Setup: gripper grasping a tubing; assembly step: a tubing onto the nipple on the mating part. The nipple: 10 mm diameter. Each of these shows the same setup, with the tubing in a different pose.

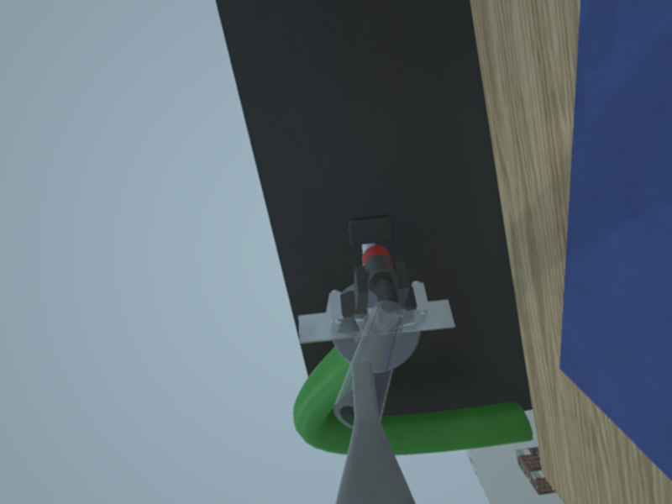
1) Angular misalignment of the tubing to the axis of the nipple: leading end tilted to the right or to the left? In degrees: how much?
22° right
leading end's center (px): (388, 313)

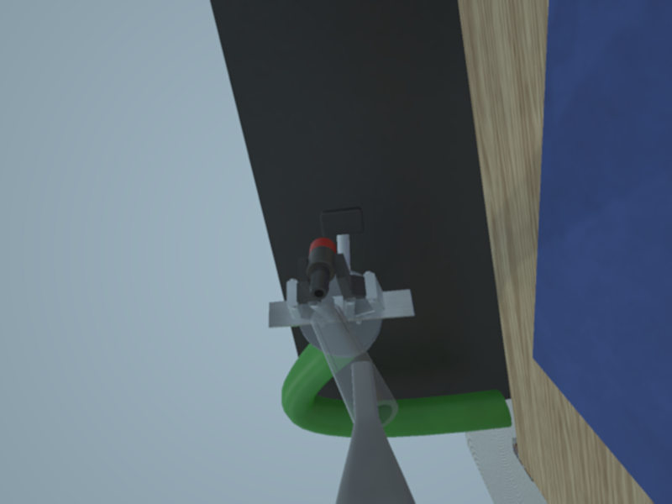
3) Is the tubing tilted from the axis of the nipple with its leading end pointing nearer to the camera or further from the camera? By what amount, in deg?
4° further
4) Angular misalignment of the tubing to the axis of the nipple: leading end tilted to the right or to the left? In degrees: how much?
20° left
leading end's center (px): (326, 316)
